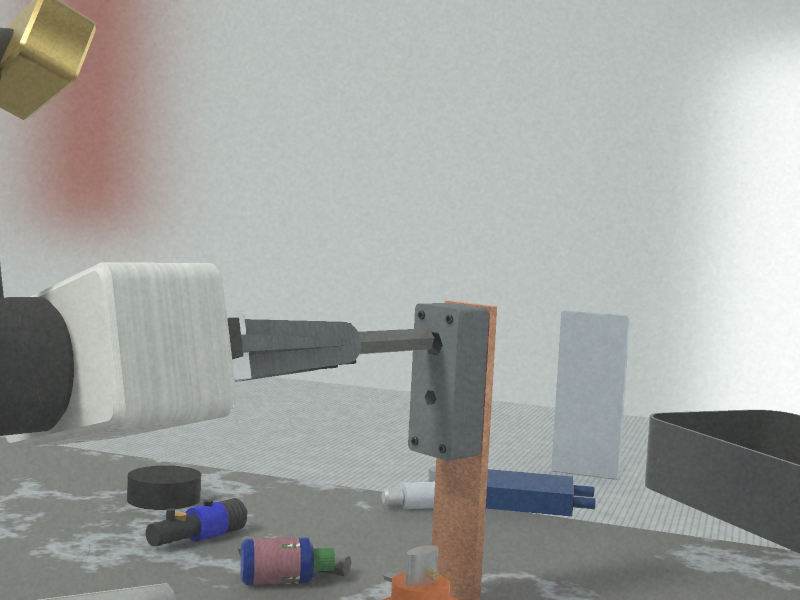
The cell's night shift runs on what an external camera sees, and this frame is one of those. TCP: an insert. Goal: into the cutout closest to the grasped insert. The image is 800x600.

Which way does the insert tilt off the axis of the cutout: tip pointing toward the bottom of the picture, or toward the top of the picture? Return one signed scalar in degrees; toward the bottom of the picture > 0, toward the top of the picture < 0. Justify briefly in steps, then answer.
Tip at (425, 339)
30 mm back along its center line: (381, 341)
If it were straight, that would be at (380, 341)
The difference has a component of 0.0 px toward the bottom of the picture
At about 2.11 px/mm, that's 0.0 / 2.11 = 0.0 mm
Its rear end leans asin(0.0 / 30) = 0° that way
Final answer: 0
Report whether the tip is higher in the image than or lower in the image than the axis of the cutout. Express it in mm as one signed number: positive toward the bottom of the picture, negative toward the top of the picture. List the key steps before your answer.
Tip at (425, 339), cutout at (433, 343)
Gap along the axis ≈ 5.1 mm
Pushed straight in, it lands at (433, 338)
Its miss has a component of 5.2 px toward the top of the picture
Scale that way ≈ 2.01 px/mm
Offset = 5.2 / 2.01 = 2.6 mm
Final answer: -2.6
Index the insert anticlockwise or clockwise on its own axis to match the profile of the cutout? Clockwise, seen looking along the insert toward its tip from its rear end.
clockwise
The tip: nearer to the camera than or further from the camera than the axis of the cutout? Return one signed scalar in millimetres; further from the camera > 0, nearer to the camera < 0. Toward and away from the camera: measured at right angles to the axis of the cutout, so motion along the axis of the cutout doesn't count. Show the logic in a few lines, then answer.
Tip at (425, 339), cutout at (433, 343)
Gap along the axis ≈ 5.1 mm
Pushed straight in, it lands at (433, 338)
Its miss has a component of 0.4 px nearer to the camera
Scale that way ≈ 1.4 px/mm
Offset = 0.4 / 1.4 = 0.3 mm
Final answer: -0.3
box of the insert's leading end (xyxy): [418, 328, 434, 349]
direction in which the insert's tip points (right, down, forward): [0.73, -0.02, 0.69]
